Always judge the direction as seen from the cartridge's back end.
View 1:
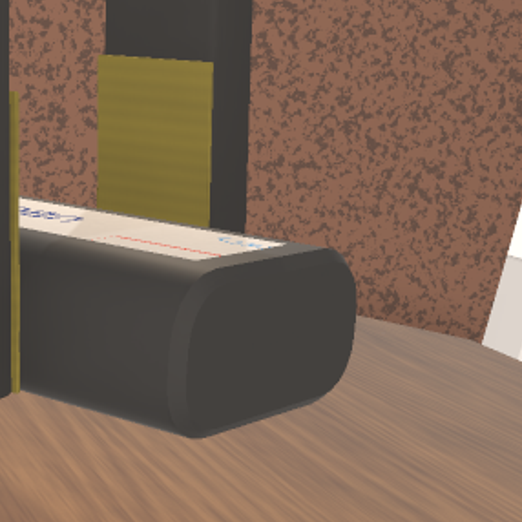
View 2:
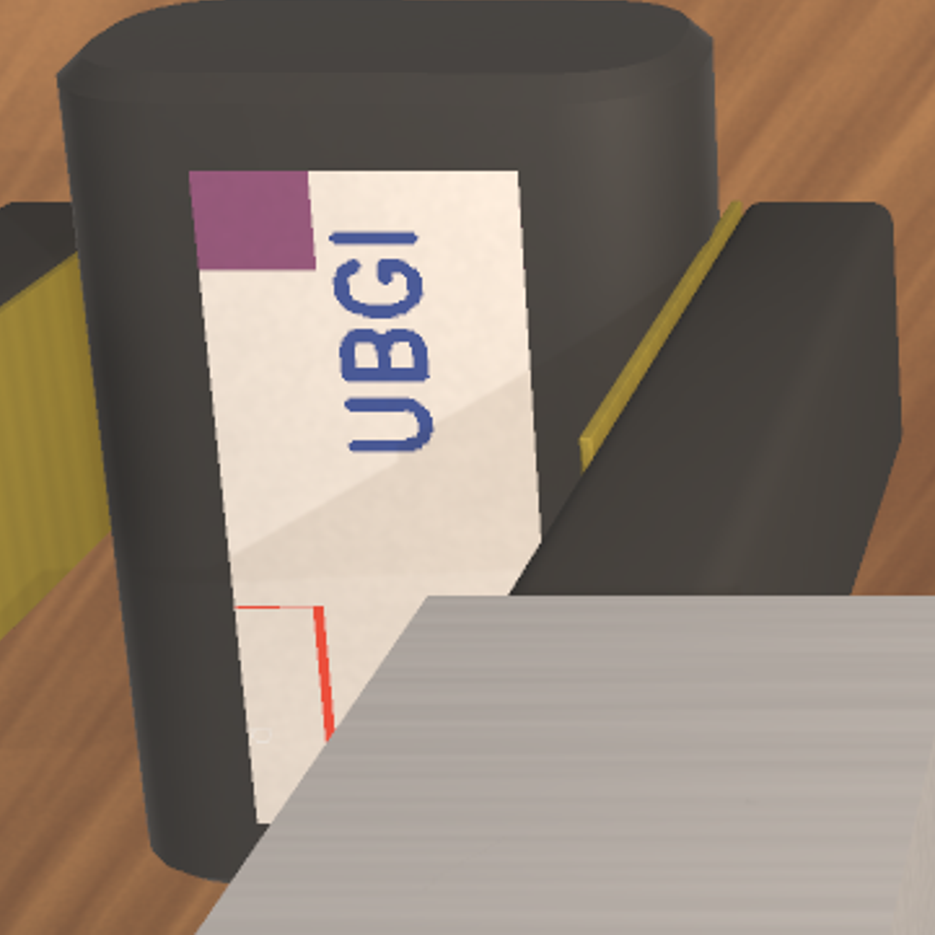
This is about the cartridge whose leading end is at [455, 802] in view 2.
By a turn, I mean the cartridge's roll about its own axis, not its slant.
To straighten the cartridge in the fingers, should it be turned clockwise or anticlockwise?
clockwise
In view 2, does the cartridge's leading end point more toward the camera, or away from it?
away
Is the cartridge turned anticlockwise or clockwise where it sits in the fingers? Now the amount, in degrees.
anticlockwise, 4°
